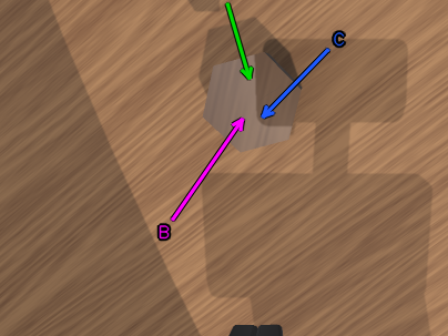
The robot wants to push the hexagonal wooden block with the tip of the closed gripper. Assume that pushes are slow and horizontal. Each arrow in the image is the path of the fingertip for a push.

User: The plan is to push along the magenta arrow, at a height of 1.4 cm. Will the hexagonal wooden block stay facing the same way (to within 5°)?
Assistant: Yes
